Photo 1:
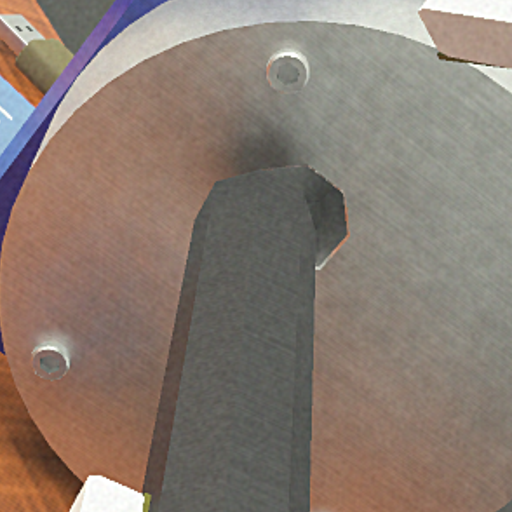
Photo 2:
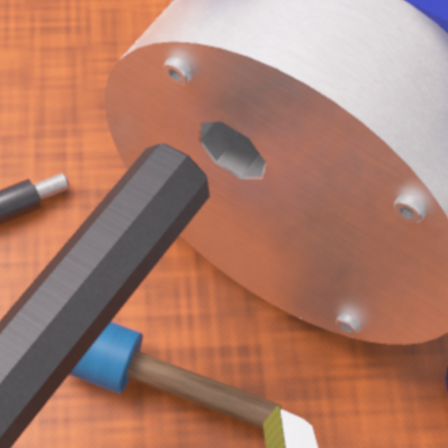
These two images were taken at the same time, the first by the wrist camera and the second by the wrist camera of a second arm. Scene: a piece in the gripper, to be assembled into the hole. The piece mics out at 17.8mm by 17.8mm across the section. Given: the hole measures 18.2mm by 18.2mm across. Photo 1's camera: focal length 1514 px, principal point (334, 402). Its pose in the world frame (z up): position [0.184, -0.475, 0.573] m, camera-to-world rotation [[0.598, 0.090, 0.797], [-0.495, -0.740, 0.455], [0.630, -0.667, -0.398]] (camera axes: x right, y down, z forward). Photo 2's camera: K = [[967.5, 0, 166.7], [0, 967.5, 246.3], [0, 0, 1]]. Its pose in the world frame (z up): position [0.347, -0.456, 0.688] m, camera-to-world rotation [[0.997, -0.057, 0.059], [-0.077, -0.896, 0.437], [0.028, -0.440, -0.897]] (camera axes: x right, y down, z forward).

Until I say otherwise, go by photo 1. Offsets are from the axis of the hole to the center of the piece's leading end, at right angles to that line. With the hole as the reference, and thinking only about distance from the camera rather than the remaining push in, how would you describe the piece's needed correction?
Further from the camera
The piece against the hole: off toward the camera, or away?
toward the camera
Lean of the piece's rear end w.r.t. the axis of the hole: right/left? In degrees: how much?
0°
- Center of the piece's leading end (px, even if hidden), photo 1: (255, 223)
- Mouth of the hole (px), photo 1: (290, 220)
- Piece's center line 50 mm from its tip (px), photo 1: (238, 382)
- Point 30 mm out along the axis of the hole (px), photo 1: (285, 302)
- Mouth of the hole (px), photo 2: (231, 151)
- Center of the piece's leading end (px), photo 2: (180, 169)
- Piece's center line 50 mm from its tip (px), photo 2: (50, 327)
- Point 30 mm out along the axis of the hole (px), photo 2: (159, 240)
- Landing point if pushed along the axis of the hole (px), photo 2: (207, 136)
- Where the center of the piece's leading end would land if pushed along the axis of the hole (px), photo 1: (259, 194)
